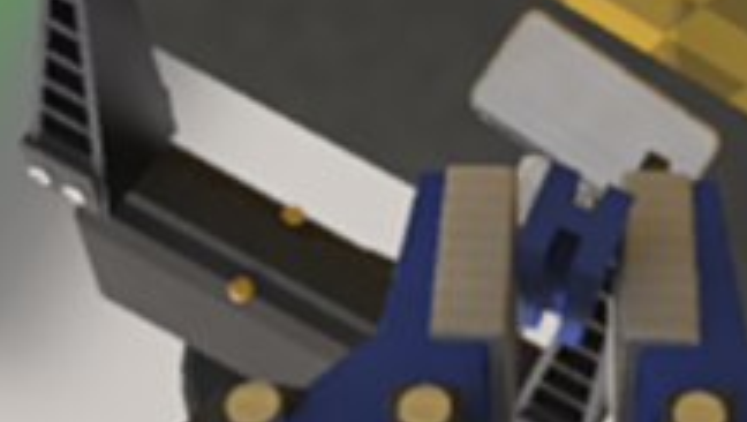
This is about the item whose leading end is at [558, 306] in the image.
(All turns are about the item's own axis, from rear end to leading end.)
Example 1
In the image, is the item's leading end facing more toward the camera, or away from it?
away
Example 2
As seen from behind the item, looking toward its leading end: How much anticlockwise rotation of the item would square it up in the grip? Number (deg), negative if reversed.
22
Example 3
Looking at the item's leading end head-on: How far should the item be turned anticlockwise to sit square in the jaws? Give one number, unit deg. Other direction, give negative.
-22
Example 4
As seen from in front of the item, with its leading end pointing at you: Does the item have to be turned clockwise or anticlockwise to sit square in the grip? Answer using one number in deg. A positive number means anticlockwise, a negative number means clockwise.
-22
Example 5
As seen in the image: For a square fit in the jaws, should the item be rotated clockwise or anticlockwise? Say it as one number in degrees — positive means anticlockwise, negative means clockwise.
22
